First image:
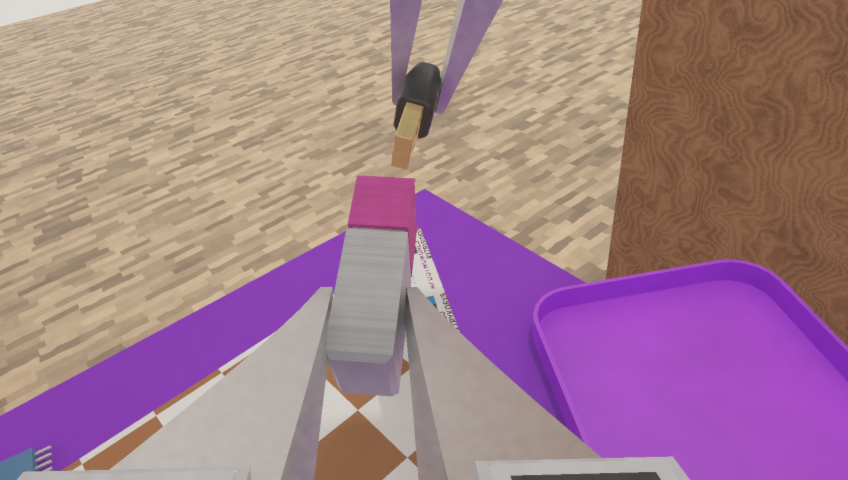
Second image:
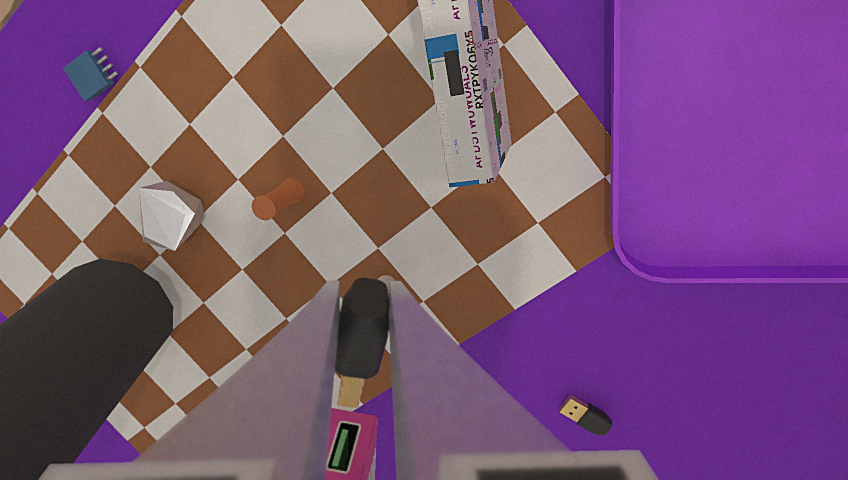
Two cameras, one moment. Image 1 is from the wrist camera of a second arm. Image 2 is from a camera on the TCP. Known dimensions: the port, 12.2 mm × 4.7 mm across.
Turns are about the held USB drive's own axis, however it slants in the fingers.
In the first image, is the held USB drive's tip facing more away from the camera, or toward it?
Toward
